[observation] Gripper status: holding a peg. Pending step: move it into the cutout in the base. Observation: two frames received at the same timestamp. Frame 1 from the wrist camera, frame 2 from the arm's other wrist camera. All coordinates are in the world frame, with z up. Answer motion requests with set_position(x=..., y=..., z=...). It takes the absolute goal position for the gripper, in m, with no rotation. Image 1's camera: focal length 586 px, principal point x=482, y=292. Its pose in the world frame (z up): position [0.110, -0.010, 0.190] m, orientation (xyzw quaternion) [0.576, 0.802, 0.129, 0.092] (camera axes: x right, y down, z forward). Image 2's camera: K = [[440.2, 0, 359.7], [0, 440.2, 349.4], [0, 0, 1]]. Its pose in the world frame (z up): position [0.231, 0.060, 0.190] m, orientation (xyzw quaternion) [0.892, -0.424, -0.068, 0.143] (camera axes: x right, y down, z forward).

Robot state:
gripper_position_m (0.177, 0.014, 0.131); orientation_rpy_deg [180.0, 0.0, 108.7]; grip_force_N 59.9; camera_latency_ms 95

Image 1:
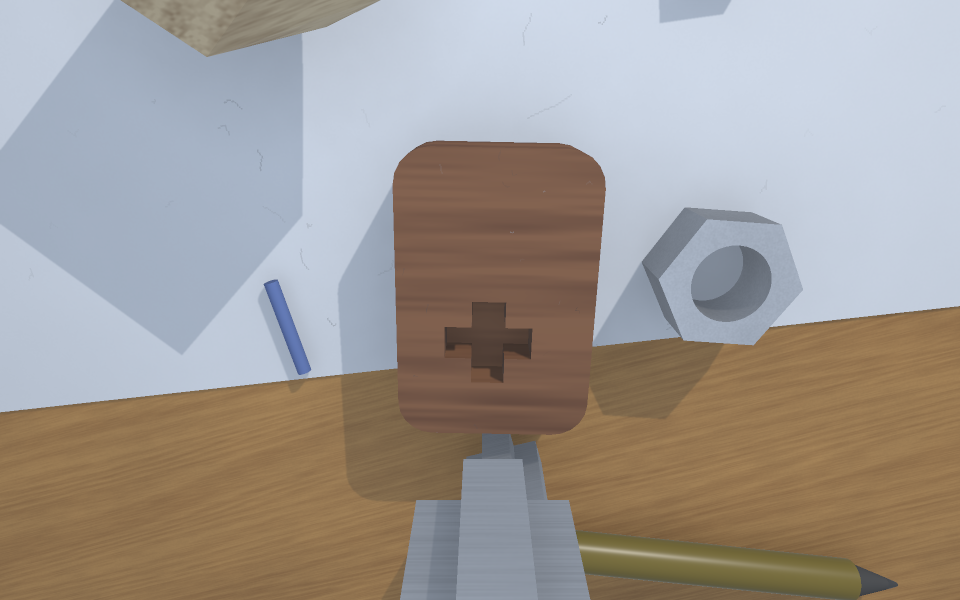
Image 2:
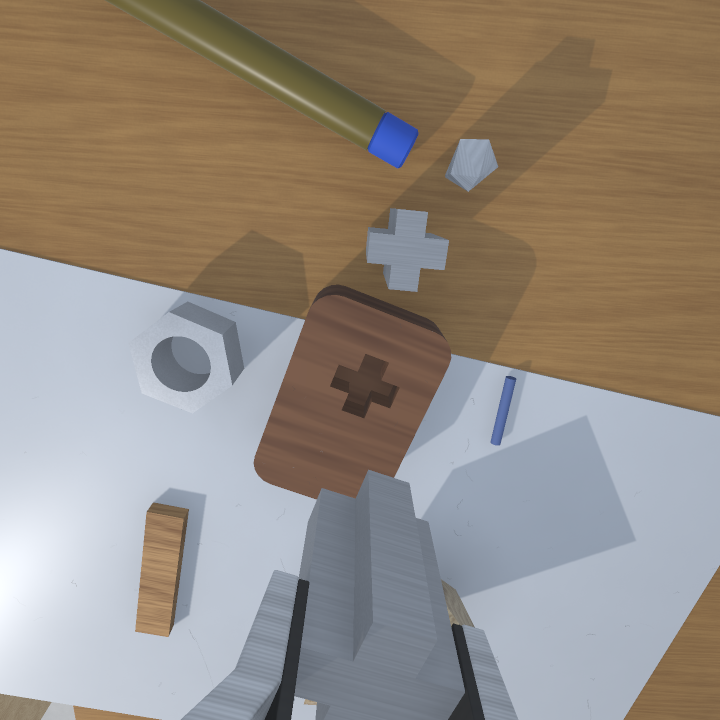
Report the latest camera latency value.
95 ms
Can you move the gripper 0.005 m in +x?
set_position(x=0.182, y=0.014, z=0.131)
